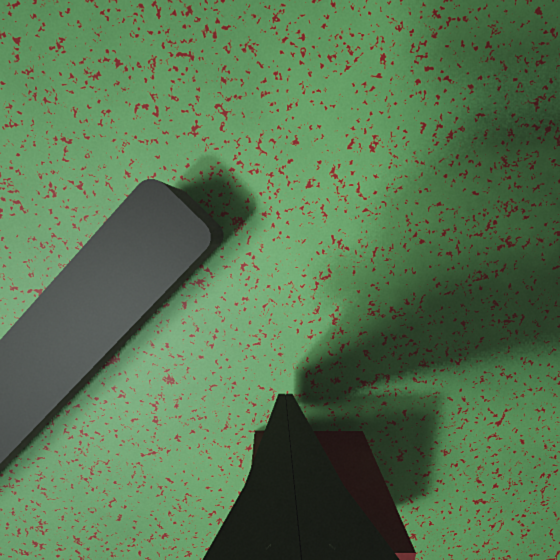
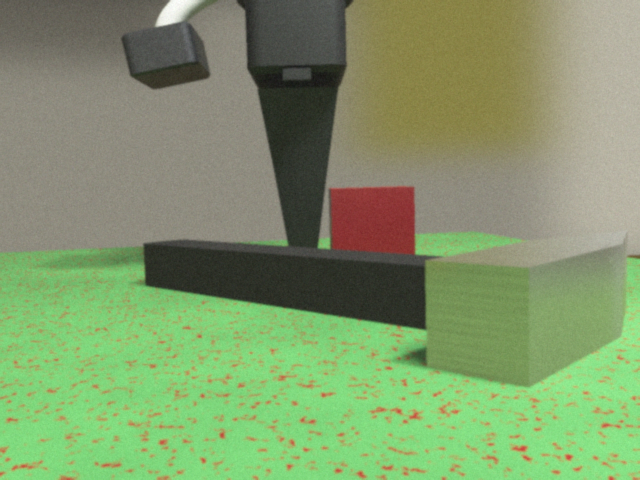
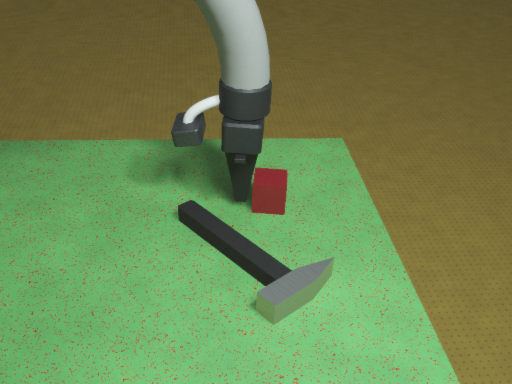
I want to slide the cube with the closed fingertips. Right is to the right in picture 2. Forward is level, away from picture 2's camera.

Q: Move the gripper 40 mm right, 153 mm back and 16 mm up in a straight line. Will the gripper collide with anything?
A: Yes.
